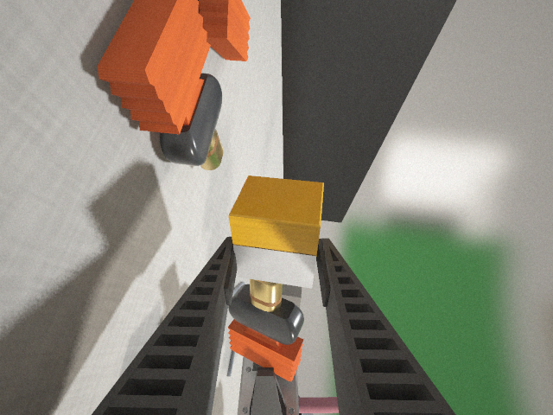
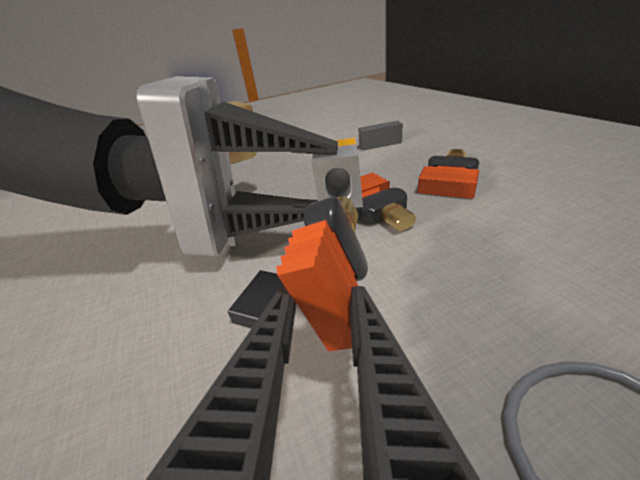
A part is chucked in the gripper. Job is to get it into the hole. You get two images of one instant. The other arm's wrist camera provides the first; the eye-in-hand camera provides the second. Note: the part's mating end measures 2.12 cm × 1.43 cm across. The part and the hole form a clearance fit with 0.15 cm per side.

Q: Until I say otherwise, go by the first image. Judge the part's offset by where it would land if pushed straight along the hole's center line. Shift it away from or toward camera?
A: Toward
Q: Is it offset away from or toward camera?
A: Away
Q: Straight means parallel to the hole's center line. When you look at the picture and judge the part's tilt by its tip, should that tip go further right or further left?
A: The tip should go further left.
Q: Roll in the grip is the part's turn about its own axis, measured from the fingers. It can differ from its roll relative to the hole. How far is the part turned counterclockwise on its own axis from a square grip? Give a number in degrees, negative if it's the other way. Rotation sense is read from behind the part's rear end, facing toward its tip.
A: +26
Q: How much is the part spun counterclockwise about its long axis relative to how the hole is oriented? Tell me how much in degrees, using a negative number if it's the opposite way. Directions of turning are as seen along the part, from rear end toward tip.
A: +16
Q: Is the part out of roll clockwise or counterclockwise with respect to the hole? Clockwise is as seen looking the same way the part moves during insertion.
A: counterclockwise
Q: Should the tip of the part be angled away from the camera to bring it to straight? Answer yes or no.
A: no
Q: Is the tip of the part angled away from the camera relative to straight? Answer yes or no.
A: yes
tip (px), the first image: (266, 274)
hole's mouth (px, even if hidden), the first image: (279, 258)
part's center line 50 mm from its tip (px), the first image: (265, 325)
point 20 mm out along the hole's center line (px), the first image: (279, 280)
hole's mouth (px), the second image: (338, 185)
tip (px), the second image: (344, 210)
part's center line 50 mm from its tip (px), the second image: (334, 257)
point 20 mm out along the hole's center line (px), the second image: (338, 197)
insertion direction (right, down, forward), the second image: [0.03, -0.56, 0.83]
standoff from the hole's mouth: 2.03 cm
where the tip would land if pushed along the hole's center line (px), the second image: (343, 196)
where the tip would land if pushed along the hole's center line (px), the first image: (264, 252)
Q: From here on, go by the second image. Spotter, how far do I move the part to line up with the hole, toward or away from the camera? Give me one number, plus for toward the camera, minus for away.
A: +8.7 mm
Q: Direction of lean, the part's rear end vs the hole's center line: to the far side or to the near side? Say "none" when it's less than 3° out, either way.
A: none
